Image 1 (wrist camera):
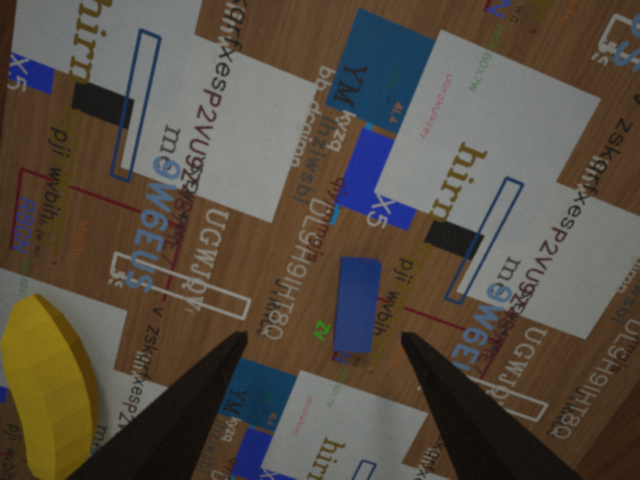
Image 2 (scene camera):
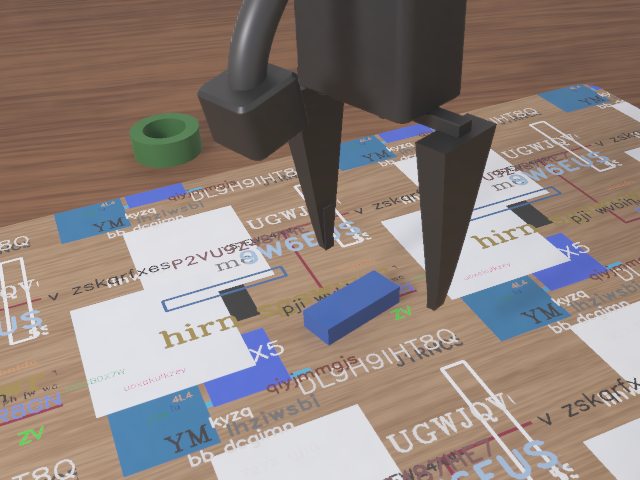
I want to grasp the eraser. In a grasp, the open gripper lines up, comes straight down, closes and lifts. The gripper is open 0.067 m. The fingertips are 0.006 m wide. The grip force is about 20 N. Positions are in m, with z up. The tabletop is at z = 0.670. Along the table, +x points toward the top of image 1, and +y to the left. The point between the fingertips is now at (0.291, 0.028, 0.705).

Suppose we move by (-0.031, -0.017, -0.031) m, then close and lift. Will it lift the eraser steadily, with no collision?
No
